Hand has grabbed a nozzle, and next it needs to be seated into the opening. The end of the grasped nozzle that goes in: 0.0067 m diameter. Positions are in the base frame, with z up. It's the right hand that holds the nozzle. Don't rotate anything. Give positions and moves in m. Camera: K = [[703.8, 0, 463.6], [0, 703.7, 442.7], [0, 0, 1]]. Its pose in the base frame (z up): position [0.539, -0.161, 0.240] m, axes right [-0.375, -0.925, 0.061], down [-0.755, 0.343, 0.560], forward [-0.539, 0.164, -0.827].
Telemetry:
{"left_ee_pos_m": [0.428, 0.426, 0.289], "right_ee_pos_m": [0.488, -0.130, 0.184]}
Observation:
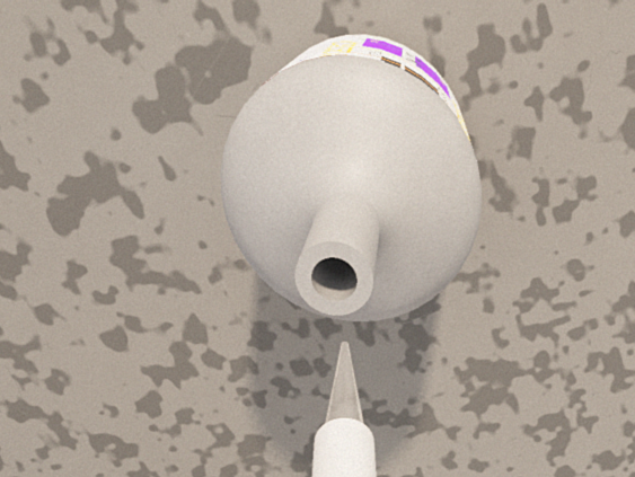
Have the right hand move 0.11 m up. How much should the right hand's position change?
[0.000, 0.000, 0.110]
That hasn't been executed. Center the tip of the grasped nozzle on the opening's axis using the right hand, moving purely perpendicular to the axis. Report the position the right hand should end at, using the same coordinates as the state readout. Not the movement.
[0.499, -0.133, 0.184]
